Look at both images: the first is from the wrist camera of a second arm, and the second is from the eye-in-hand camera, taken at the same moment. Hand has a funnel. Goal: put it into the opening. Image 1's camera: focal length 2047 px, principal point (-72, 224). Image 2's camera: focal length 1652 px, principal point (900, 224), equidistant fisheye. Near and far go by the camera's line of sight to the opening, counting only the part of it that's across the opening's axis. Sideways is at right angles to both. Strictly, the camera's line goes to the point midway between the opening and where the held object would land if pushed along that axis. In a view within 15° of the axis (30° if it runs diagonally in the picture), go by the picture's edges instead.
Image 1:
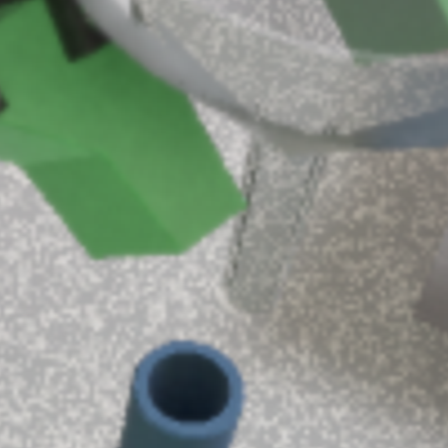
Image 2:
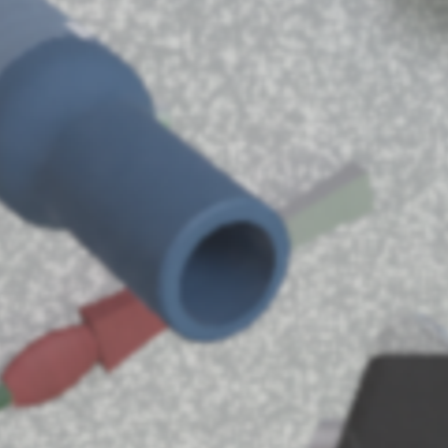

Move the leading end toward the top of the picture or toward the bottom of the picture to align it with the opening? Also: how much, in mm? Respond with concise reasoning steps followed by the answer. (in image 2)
Leading end at (399, 349), opening at (228, 274)
Gap along the axis ≈ 20.9 mm
Pushed straight in, it lands at (243, 228)
Its miss has a component of 45.2 px toward the top of the picture
Scale that way ≈ 12.43 px/mm
Offset = 45.2 / 12.43 = 3.6 mm
Final answer: down, 3.6 mm

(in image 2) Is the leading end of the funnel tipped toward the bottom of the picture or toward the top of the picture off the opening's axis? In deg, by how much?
0°

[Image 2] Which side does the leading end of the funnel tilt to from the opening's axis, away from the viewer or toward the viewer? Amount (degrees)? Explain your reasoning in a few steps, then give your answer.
If it were straight, the funnel would be seen about 49° from end-on
It's seen about 50° from end-on
Its back end leans 50 - 49 = 1° away from the viewer, so its leading end points toward the viewer
Final answer: toward, 1°
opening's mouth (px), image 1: (188, 387)
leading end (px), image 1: (251, 287)
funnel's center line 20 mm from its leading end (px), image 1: (280, 178)
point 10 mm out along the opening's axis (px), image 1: (200, 341)
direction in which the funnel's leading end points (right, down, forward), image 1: [-0.01, 0.56, 0.83]
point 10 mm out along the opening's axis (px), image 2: (296, 331)
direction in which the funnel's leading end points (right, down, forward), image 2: [-0.78, -0.42, 0.46]
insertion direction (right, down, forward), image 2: [-0.78, -0.41, 0.47]
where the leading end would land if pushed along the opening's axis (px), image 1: (224, 387)
